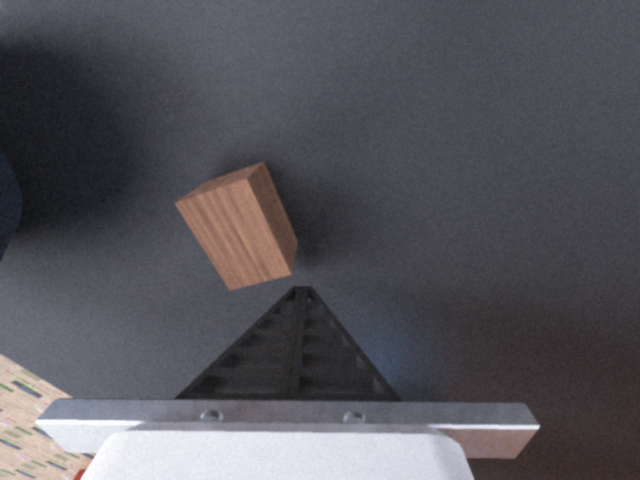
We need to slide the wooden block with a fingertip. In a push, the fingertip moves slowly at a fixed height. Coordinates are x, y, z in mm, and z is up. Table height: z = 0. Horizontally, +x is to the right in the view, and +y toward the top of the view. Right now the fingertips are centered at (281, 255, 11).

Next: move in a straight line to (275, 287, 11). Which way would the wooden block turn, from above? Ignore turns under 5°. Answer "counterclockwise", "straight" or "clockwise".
counterclockwise

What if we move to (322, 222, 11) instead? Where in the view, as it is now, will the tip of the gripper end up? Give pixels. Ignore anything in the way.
(384, 339)
